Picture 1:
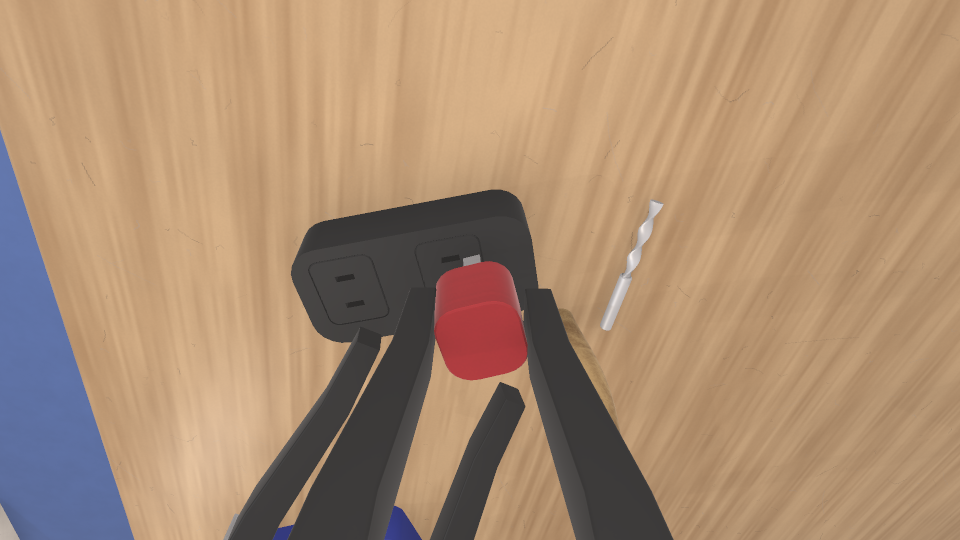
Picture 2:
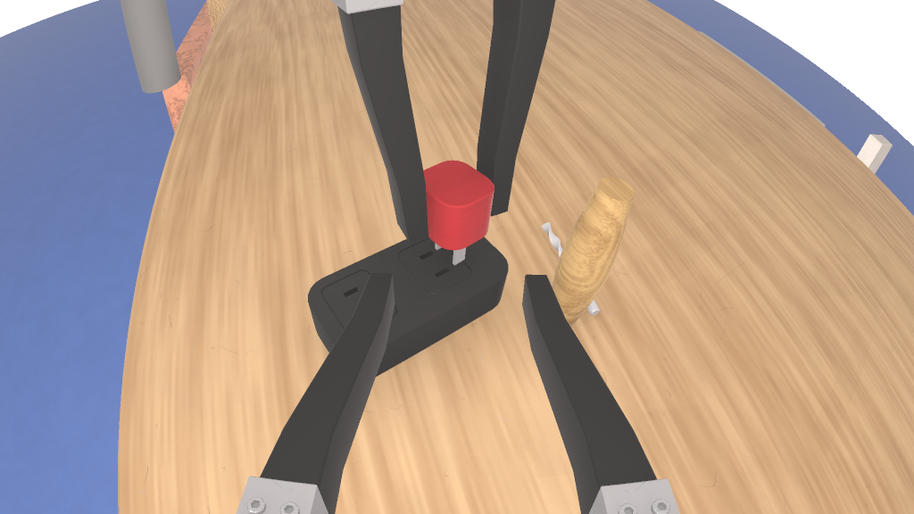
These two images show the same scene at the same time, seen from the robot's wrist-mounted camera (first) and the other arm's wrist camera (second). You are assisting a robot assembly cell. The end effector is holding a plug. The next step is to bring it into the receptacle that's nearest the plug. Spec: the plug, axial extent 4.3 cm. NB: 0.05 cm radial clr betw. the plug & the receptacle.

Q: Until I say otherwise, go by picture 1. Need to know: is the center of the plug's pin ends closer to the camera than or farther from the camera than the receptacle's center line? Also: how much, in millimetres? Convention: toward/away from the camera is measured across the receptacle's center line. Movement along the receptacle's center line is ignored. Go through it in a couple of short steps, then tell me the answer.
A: Picture 1: tip at [475, 271], receptacle at [453, 272]
Picture 2: tip at [449, 254], receptacle at [434, 263]
Let g be the gap along the axis, d the offset away from picture 1's camera, and s the offset to the right in picture 1
s ≈ 8.6 mm
In picture 1 it looks -0.2 mm out along the axis: 0.56 g + 0.83 d - 0.03 s = -0.2
In picture 2 it looks 5.0 mm out along the axis: 0.66 g - 0.65 d + 0.38 s = 5.0
Solving: g = 1.6 mm, d = -1.0 mm
=> closer, 1.0 mm
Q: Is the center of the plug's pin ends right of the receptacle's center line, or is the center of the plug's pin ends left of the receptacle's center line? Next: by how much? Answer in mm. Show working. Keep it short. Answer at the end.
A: Tip at [475, 271], receptacle at [453, 272]
Gap along the axis ≈ 1.6 mm
Pushed straight in, it lands at [475, 269]
Its miss has a component of 22.5 px right
Scale that way ≈ 2.61 px/mm
Offset = 22.5 / 2.61 = 8.6 mm
=> right, 8.6 mm
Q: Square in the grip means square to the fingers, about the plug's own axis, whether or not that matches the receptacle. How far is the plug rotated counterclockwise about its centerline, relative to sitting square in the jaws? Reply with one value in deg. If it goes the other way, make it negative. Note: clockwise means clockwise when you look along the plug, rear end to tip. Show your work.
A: Across its tip, its midline runs from [467, 273] to [484, 269]
Square in the fingers, that would run from [467, 271] to [484, 271]
So it's rolled about 15° counterclockwise
=> 15
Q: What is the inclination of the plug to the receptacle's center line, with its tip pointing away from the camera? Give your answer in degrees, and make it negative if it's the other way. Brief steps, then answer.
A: Tip at [475, 271]
30 mm back along its center line: [480, 319]
If it were straight, that would be at [480, 321]
The difference has a component of 2.9 px closer to the camera
At about 2.33 px/mm, that's 2.9 / 2.33 = 1.2 mm
Its rear end leans asin(1.2 / 30) = 2° that way, so its tip points farther from the camera
=> 2
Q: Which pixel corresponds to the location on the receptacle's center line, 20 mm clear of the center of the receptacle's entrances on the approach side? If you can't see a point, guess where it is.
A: [454, 304]
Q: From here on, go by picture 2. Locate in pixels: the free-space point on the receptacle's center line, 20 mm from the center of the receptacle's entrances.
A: [436, 233]
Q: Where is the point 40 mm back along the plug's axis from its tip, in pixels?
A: [454, 187]
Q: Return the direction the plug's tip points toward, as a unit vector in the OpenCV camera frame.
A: [-0.06, 0.70, 0.72]
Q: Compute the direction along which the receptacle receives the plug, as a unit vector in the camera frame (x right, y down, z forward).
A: [-0.09, 0.67, 0.74]
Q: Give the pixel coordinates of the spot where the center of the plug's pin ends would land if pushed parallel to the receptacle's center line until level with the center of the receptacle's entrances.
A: [449, 256]
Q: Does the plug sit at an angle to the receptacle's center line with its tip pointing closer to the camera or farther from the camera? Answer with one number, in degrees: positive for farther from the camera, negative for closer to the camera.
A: -2
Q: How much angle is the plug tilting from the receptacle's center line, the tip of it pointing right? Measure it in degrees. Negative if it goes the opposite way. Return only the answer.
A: 1
